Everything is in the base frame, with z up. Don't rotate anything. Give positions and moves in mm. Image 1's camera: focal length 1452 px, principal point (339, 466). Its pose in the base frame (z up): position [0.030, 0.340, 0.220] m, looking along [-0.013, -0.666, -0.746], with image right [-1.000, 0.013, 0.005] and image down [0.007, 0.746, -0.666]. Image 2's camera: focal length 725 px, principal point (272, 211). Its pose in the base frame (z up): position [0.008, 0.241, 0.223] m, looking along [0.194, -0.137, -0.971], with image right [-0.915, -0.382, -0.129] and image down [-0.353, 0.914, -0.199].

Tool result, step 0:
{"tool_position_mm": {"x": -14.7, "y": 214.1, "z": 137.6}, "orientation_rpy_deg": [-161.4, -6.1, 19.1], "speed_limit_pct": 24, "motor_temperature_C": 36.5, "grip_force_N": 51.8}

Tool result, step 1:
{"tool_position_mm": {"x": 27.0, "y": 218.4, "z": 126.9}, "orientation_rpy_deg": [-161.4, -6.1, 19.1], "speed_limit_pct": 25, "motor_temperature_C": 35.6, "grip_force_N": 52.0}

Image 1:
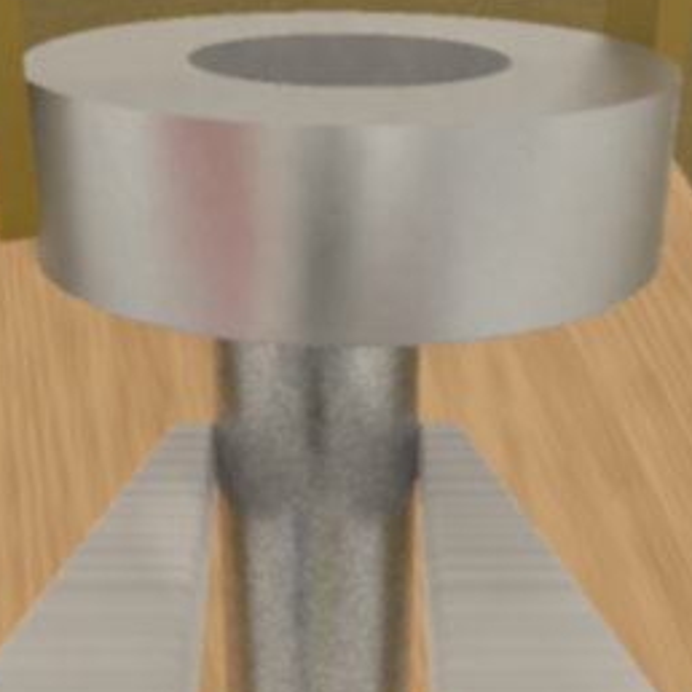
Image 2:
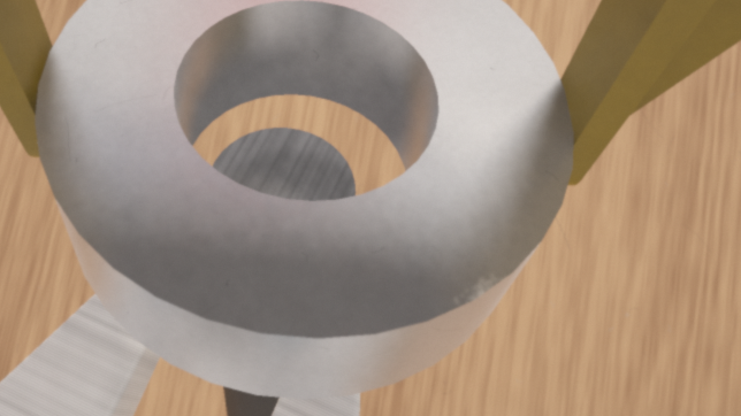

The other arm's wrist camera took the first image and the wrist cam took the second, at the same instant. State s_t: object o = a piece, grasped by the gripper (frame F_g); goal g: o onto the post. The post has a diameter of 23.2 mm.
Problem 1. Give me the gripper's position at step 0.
{"x": -14.7, "y": 214.1, "z": 137.6}
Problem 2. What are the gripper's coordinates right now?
{"x": 27.0, "y": 218.4, "z": 126.9}
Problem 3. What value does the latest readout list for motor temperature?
35.6 C
